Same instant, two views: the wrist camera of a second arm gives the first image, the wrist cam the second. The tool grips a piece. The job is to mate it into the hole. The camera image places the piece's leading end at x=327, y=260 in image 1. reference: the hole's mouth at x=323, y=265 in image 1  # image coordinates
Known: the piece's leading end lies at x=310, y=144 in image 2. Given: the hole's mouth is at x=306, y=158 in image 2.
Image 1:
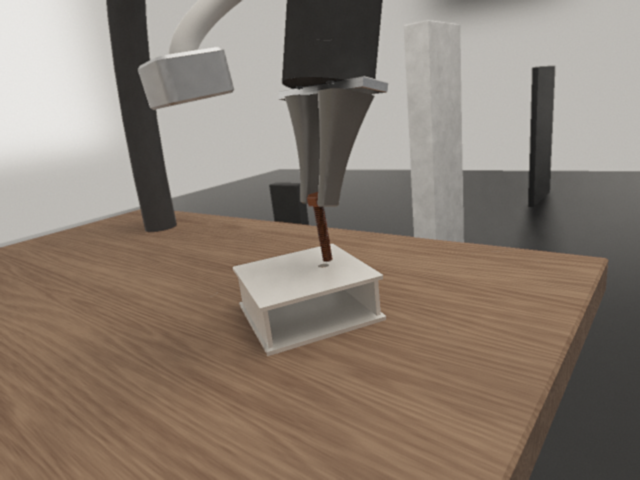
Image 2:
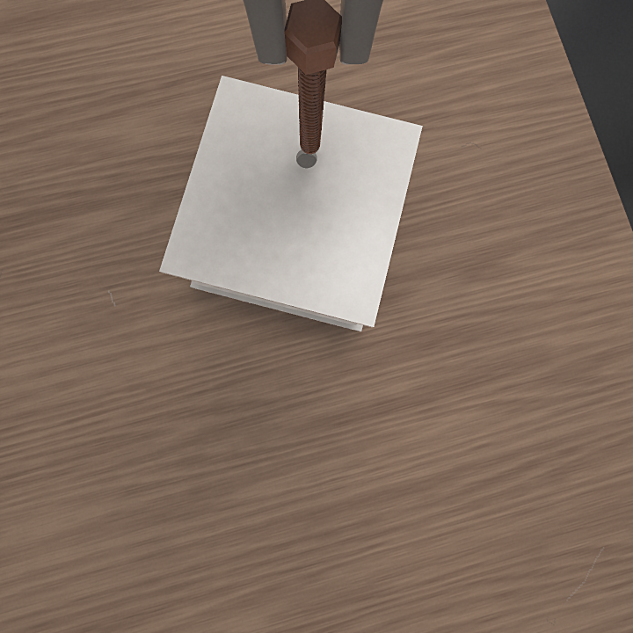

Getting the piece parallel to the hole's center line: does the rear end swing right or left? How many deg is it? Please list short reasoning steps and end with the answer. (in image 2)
Tip at x=310, y=144
30 mm back along its center line: x=311, y=86
If it were straight, that would be at x=309, y=78
The difference has a component of 2.3 px right
At about 3.44 px/mm, that's 2.3 / 3.44 = 0.7 mm
Its rear end leans asin(0.7 / 30) = 1° that way, so its tip points left
Answer: left, 1 degree
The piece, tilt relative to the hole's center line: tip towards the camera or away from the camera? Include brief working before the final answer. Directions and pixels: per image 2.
If it were straight, the piece would be seen about 34° from end-on
It's seen about 30° from end-on
Its rear end leans 34 - 30 = 4° towards the camera, so its tip points away from the camera
Answer: away
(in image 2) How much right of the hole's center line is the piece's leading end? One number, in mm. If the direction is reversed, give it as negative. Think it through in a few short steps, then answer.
Tip at x=310, y=144, hole at x=306, y=158
Gap along the axis ≈ 3.6 mm
Pushed straight in, it lands at x=310, y=150
Its miss has a component of 3.8 px right
Scale that way ≈ 2.52 px/mm
Offset = 3.8 / 2.52 = 1.5 mm
Answer: 1.5
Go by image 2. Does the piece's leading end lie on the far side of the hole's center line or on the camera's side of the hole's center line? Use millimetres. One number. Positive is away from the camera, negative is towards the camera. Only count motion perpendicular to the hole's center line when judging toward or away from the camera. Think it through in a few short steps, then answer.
Image 2: tip at x=310, y=144, hole at x=306, y=158
Image 1: tip at x=327, y=260, hole at x=323, y=265
Let g be the gap along the axis, d the offset away from image 2's camera, and s the offset to the right in image 2
s ≈ 1.5 mm
In image 2 it looks 4.7 mm out along the axis: 0.54 g + 0.84 d - 0.01 s = 4.7
In image 1 it looks 3.6 mm out along the axis: 0.94 g + 0.21 d - 0.29 s = 3.6
Solving: g = 3.5 mm, d = 3.3 mm
Answer: 3.3
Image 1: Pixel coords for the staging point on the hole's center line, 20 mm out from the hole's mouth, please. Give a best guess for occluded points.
x=320, y=239
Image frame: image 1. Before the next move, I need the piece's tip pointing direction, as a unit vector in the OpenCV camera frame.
[0.16, 0.92, 0.36]
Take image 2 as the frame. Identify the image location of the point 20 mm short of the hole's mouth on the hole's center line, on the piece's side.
x=305, y=122
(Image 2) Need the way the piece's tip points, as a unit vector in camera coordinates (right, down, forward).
[-0.04, 0.02, 1.00]
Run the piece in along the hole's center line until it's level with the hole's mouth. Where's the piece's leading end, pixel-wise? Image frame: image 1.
x=328, y=264
